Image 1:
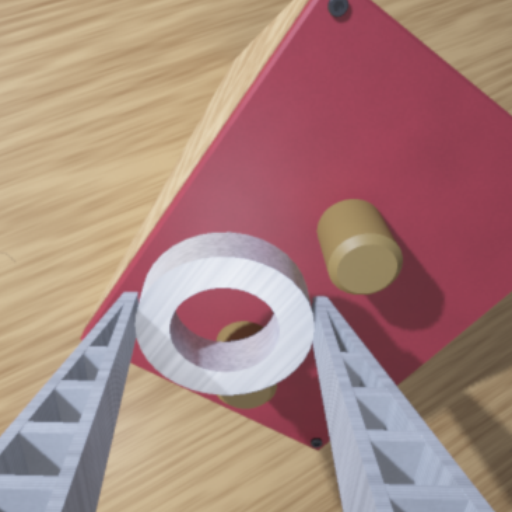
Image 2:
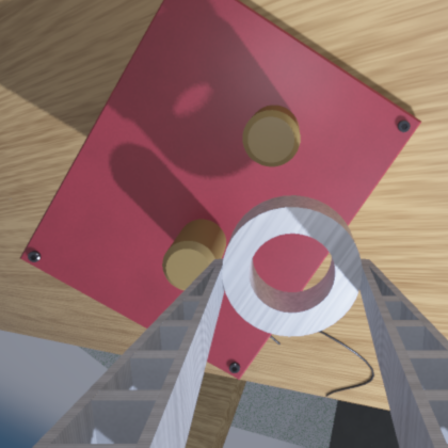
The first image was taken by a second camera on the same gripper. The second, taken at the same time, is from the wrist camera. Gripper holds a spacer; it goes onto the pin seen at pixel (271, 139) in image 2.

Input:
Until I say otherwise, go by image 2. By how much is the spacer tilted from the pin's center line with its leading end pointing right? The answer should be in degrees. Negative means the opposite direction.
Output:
0

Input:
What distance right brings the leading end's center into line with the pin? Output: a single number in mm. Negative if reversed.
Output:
-10.1

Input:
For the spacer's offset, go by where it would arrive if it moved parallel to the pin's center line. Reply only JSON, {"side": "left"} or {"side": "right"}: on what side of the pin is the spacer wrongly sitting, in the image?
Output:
{"side": "right"}

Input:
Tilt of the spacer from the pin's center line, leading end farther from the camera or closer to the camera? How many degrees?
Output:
0 degrees

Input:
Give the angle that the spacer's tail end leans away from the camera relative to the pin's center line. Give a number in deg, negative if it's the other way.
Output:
0

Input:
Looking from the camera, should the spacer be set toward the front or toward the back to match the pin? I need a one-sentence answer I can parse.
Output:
It should be set toward the front.

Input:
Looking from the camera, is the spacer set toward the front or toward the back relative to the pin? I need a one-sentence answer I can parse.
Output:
It is set toward the back.
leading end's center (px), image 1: [225, 303]
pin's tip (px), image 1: [245, 391]
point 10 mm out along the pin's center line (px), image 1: [246, 418]
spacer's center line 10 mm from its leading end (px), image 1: [224, 329]
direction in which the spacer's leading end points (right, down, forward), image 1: [0.02, -0.50, 0.86]
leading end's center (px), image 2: [291, 256]
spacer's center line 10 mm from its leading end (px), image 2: [292, 272]
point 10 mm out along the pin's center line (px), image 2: [269, 145]
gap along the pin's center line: 5.4 mm
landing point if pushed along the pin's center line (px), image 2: [291, 248]
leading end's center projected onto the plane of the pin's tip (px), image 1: [225, 290]

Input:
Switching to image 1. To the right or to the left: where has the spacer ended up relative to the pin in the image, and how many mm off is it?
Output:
To the left, 5.5 mm

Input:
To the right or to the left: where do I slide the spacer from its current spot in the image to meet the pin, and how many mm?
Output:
To the right, 5.5 mm
